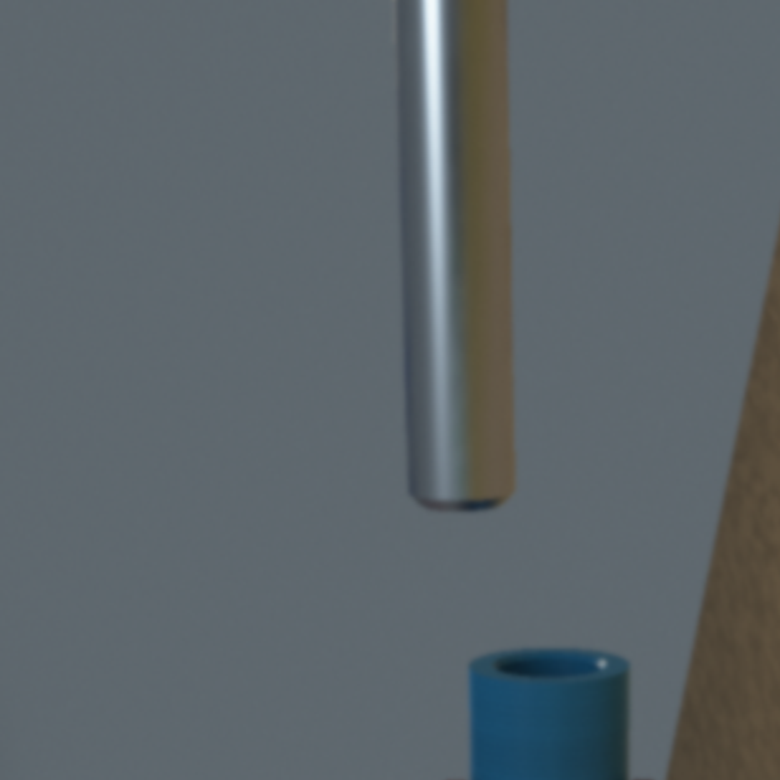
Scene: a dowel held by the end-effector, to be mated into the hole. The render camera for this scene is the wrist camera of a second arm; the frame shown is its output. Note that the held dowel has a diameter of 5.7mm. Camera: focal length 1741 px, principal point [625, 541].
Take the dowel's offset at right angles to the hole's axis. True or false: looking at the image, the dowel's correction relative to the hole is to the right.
True
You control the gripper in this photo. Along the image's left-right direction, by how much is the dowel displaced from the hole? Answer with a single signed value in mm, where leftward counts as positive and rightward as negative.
+4.8 mm
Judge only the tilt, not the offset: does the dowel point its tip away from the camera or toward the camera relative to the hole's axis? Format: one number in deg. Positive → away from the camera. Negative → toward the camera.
2.8
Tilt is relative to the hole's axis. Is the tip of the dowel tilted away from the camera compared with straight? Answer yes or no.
yes
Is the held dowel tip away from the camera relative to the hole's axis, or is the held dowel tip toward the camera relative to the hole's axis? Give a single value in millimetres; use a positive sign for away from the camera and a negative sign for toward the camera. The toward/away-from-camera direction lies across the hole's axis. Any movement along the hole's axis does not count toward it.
-7.2
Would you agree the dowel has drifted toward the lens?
Yes
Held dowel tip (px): [461, 504]
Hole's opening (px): [549, 664]
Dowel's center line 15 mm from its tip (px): [455, 218]
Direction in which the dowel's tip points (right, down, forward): [0.00, 0.98, 0.20]
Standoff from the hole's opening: 10.4 mm
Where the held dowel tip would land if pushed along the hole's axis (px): [463, 694]
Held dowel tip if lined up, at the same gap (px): [549, 488]
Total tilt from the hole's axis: 2.9 degrees
